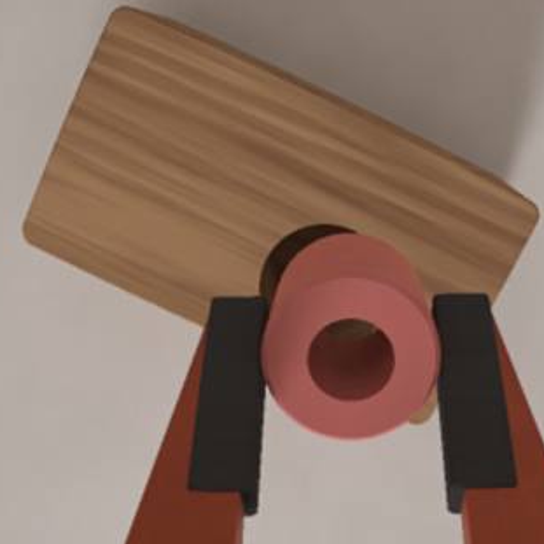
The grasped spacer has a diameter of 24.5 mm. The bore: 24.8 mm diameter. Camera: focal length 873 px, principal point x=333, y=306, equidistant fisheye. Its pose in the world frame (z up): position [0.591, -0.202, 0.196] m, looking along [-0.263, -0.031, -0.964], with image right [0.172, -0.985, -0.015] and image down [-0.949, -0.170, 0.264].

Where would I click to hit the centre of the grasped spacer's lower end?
x=349, y=306

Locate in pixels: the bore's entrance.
x=324, y=288

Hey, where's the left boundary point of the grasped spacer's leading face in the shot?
x=276, y=305

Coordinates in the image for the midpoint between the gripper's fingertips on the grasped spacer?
x=350, y=310

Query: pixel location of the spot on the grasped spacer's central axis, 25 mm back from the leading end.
x=350, y=354

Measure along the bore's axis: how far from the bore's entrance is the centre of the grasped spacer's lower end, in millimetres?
Can't tell exactly when looking along the axis: roughly 10 to 27 mm. A side view would help.

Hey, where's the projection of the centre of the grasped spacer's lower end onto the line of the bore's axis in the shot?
x=321, y=317

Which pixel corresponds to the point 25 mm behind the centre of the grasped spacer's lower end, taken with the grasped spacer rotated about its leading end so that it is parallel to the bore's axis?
x=350, y=353

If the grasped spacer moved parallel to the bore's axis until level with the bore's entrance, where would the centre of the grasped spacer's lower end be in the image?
x=349, y=278

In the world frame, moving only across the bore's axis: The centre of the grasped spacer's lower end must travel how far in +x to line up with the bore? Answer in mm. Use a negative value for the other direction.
-2.8

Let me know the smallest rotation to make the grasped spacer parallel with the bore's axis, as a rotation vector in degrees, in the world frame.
[0, 0, 0]

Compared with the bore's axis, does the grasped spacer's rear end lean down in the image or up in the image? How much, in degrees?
down, 0.3 degrees

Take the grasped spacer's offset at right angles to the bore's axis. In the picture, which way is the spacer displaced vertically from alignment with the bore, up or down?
Up

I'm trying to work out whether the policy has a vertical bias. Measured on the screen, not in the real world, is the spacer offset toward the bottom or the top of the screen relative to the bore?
Top

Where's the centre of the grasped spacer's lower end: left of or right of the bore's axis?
right

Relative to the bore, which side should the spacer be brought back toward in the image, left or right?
Left
